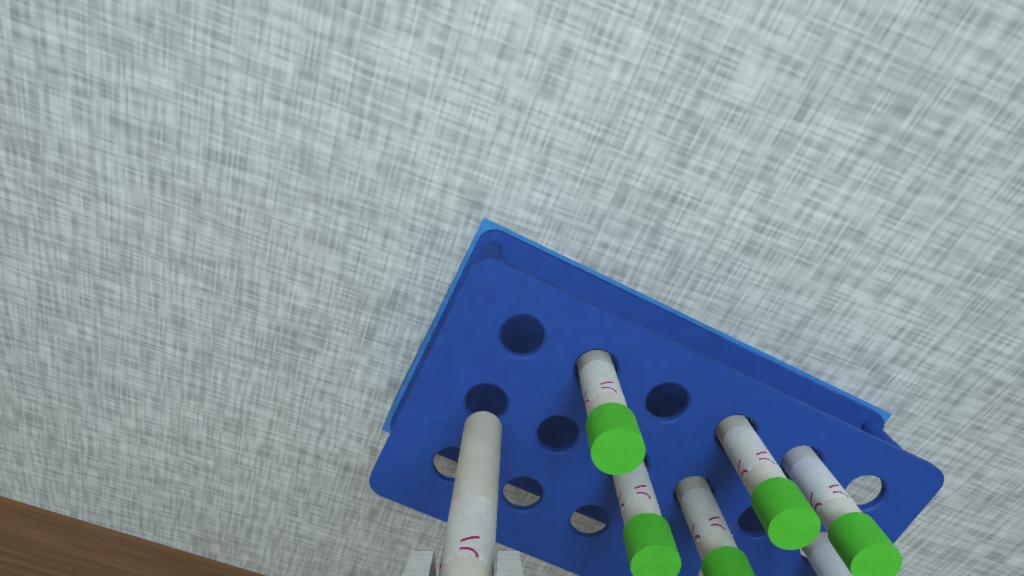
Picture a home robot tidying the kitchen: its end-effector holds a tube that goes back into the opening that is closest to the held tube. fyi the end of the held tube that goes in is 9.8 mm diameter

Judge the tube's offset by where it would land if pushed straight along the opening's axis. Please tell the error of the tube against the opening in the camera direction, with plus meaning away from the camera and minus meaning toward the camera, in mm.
-1.0 mm
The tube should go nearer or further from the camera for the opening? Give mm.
Further, 1.0 mm.
